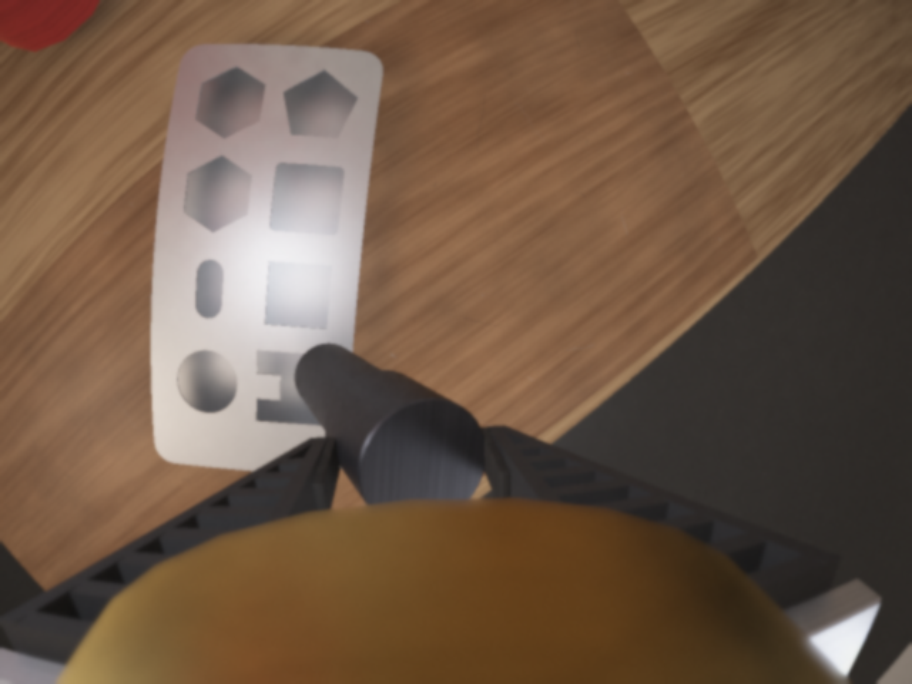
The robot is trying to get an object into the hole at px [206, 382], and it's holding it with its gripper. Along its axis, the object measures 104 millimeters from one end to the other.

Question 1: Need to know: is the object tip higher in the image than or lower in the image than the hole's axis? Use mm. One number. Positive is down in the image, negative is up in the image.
-8.0
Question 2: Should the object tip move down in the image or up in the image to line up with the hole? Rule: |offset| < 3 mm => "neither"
down
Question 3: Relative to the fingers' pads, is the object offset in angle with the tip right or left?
left
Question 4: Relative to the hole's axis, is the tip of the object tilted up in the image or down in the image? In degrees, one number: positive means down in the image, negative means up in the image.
+0.8
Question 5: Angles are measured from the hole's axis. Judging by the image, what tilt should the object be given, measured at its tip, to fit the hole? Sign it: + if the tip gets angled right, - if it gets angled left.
15.5°
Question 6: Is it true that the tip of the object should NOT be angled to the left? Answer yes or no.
yes
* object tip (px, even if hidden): x=326, y=375
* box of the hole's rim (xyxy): [177, 350, 237, 413]
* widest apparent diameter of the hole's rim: 65 px
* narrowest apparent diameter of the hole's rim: 59 px
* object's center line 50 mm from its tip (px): x=359, y=406
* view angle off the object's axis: 17.3°
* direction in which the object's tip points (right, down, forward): [-0.43, -0.17, 0.89]
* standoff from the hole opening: 28.3 mm
